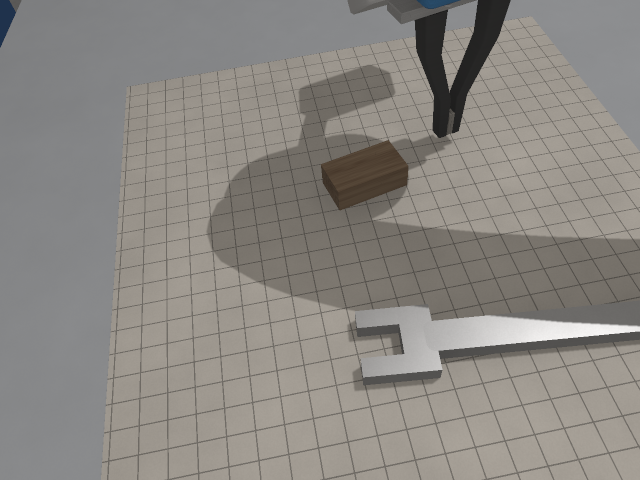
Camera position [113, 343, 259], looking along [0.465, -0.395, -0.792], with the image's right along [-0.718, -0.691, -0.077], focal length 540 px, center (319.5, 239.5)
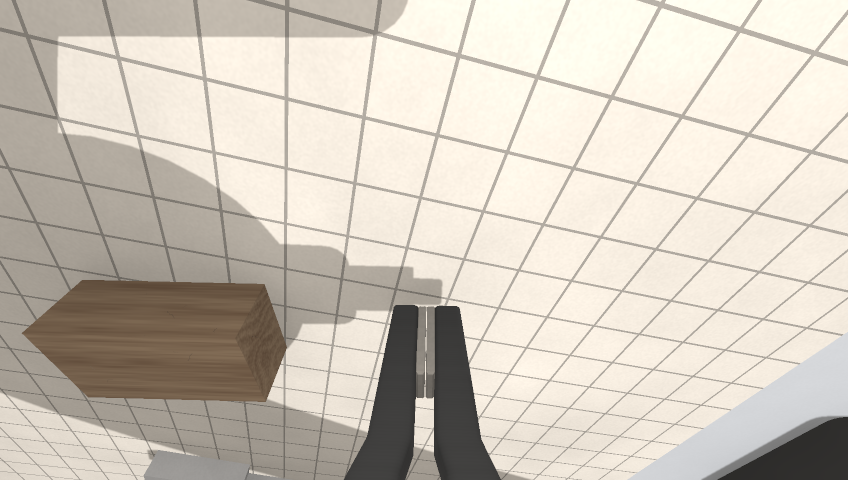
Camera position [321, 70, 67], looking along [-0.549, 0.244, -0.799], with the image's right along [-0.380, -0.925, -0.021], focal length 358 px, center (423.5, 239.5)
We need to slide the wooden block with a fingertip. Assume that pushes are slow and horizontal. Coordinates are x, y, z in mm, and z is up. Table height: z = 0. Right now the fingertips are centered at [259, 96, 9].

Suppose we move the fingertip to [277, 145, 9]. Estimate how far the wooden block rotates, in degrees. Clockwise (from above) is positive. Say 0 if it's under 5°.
-10
